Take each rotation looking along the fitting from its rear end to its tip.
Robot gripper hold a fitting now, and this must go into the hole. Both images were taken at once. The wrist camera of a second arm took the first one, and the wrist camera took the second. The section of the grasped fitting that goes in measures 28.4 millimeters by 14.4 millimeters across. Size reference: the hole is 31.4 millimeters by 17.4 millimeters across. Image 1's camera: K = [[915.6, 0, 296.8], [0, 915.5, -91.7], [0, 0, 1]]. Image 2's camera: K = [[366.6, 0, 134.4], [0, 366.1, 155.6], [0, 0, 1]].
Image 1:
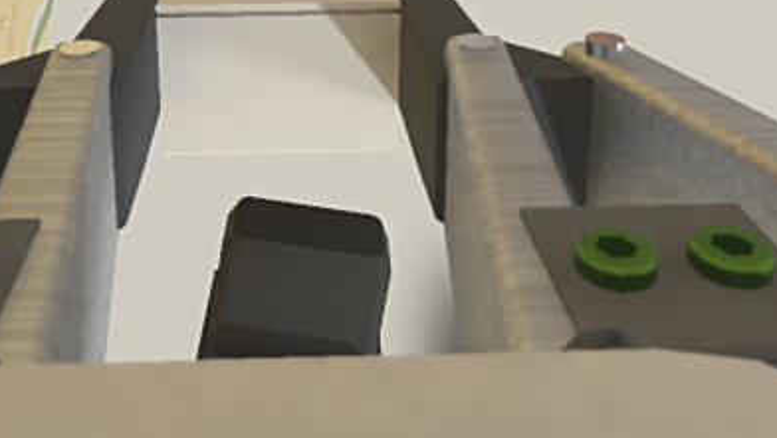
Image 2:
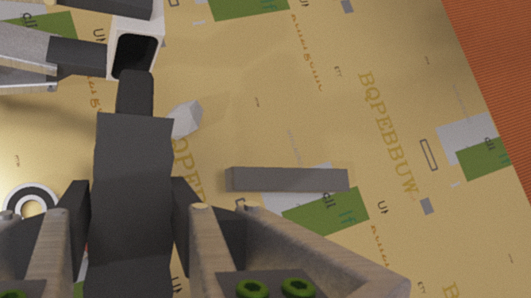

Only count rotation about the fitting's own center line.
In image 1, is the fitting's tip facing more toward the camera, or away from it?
Toward

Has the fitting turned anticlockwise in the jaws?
No
